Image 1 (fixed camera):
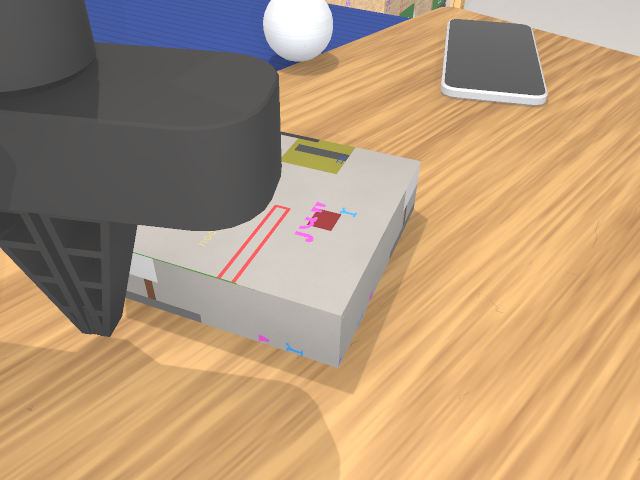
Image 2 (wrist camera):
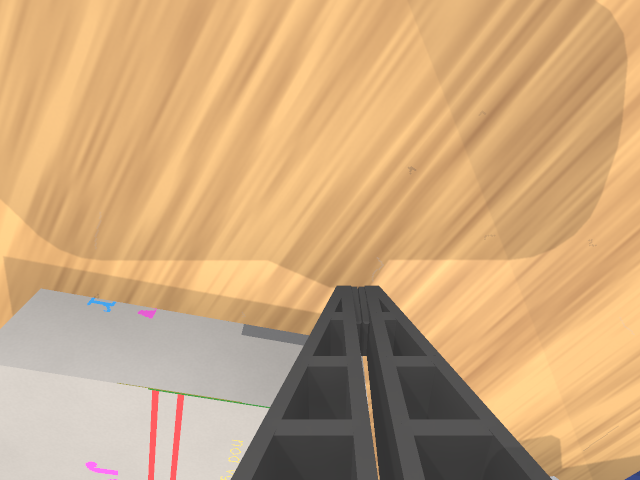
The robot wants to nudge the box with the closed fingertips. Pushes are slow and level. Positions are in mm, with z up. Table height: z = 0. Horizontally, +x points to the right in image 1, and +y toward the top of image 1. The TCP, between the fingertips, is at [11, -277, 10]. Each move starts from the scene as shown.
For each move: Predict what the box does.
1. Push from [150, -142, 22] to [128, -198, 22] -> It slides, and turns clockwise by about 10° (seen from above).
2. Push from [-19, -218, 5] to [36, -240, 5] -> It slides, and turns counterclockwise by about 15° (seen from above).
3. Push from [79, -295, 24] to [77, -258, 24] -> It slides along with almost no turn.
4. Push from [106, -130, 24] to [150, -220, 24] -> It slides, and turns clockwise by about 30° (seen from above).
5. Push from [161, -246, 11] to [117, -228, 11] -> It slides along with almost no turn.
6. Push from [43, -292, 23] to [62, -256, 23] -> It slides along with almost no turn.
